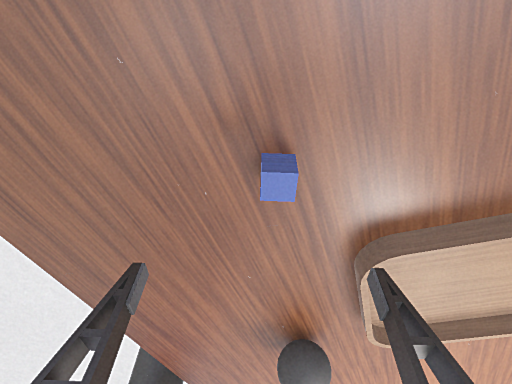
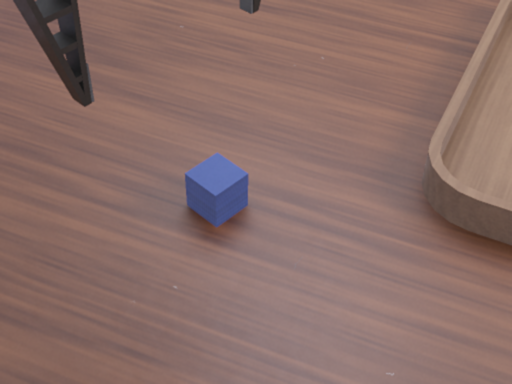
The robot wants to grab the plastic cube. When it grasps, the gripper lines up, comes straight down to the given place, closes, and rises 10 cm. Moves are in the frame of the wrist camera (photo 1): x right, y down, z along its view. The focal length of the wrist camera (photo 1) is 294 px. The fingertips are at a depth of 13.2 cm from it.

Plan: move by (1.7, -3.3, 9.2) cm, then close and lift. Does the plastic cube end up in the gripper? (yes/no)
no

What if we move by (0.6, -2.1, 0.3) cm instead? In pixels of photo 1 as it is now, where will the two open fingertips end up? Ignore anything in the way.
(163, 221) and (379, 225)

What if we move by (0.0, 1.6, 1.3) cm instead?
(157, 293) and (357, 297)

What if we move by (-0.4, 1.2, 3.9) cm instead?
(165, 271) and (336, 275)
